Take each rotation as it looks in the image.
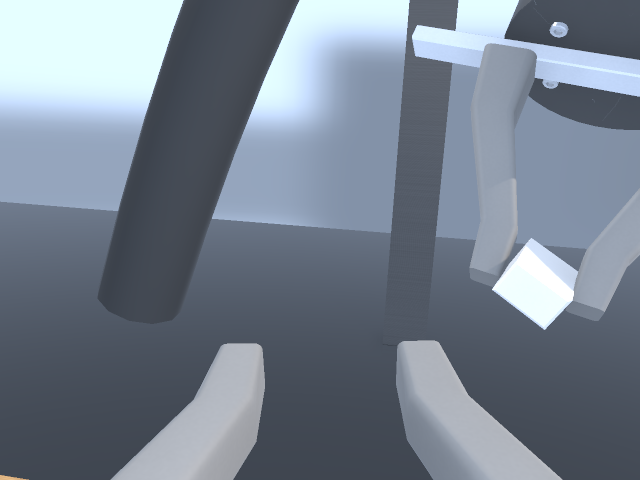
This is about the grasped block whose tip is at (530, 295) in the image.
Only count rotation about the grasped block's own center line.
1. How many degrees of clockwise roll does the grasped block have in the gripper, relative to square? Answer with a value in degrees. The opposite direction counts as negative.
20.9
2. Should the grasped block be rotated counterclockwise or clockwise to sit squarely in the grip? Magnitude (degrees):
counterclockwise, 20.9 degrees
